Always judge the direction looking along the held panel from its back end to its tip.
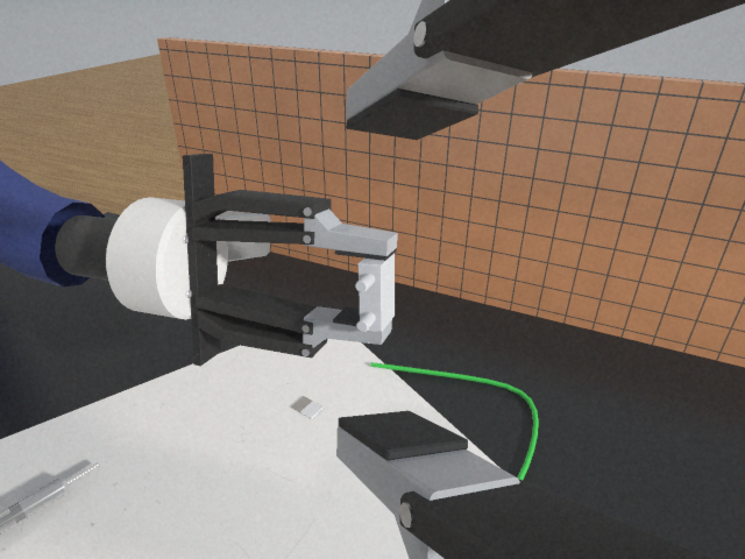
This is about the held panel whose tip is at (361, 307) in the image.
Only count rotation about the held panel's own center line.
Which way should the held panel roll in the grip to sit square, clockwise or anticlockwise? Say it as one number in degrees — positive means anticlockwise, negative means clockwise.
4
